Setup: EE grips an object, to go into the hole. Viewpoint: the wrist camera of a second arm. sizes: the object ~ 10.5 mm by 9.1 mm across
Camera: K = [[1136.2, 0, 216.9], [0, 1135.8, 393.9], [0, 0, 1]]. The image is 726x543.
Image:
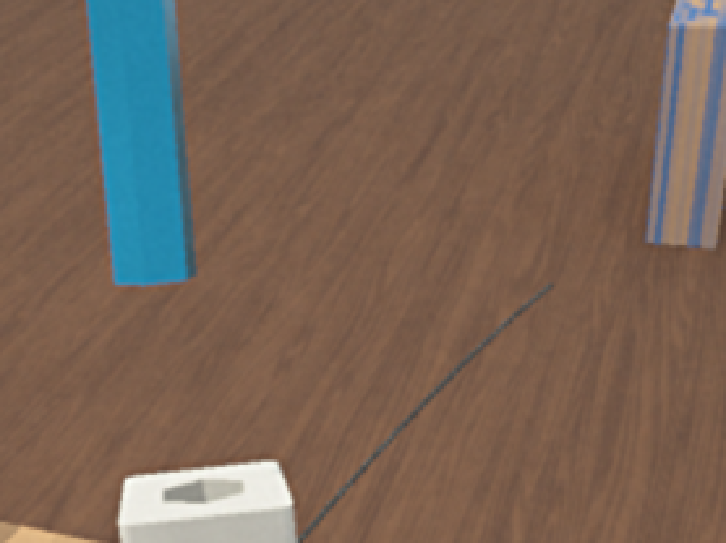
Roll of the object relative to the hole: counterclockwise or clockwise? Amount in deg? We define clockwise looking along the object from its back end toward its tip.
Clockwise, 15°
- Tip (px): (156,280)
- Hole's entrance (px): (203,490)
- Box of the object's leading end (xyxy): [116, 275, 196, 285]
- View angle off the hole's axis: 75°
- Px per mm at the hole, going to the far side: 2.1
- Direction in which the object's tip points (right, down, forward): [0.08, 0.98, 0.20]
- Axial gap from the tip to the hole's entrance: 27.3 mm
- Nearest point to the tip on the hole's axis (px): (179,277)
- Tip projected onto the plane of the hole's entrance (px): (180,493)
